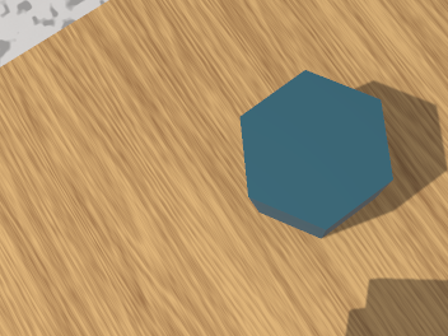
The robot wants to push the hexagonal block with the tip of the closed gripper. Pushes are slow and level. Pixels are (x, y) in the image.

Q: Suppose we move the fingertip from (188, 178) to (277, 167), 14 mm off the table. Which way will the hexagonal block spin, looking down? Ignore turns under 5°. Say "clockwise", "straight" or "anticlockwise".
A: straight
